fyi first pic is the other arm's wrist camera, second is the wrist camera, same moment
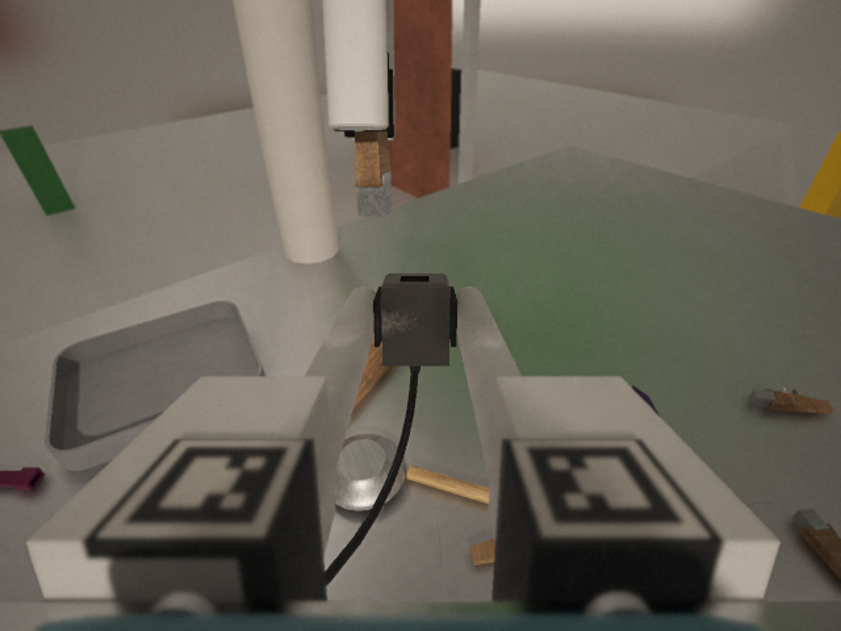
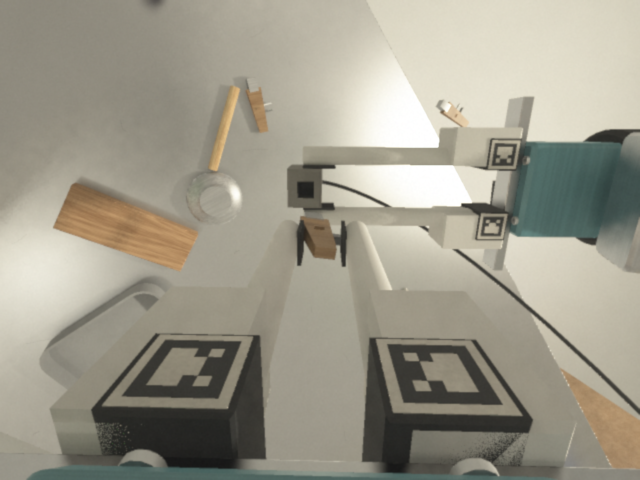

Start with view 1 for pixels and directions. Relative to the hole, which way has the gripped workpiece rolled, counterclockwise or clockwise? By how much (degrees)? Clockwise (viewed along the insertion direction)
9° clockwise

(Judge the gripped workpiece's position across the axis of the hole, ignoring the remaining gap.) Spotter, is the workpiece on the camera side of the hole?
Yes

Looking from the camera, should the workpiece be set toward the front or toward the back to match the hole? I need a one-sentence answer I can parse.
It should be set toward the back.

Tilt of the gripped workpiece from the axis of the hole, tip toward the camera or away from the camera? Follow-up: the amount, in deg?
9° away

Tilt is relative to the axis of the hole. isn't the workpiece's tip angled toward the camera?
no
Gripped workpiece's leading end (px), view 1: (375, 213)
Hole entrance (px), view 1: (414, 278)
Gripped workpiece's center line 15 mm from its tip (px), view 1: (373, 162)
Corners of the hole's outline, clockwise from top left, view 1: (401, 275), (428, 275), (429, 281), (399, 281)
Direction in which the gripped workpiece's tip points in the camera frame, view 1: [0.00, 0.90, 0.43]
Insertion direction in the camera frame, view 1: [0.00, 0.96, 0.28]
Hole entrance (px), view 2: (305, 189)
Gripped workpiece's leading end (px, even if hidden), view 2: (311, 220)
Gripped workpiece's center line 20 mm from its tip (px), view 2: (316, 231)
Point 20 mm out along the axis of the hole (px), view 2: (303, 196)
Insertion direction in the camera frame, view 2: [0.02, -0.30, 0.95]
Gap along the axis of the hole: 22 mm
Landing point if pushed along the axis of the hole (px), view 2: (313, 211)
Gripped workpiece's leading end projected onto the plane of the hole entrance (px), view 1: (377, 281)
